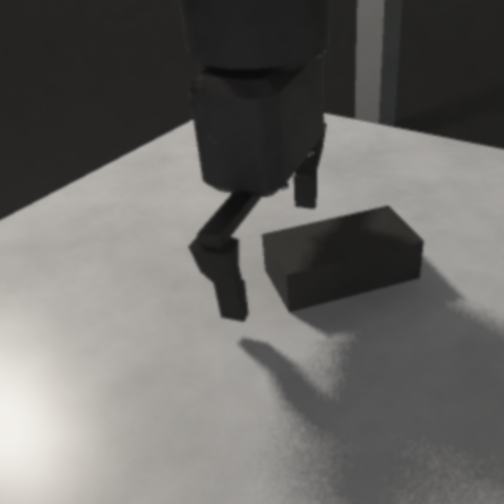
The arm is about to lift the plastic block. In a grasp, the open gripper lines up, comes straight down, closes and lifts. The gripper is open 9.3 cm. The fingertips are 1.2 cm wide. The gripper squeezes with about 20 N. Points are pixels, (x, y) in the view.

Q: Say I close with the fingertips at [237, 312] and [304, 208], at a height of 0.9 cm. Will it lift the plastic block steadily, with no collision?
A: No.
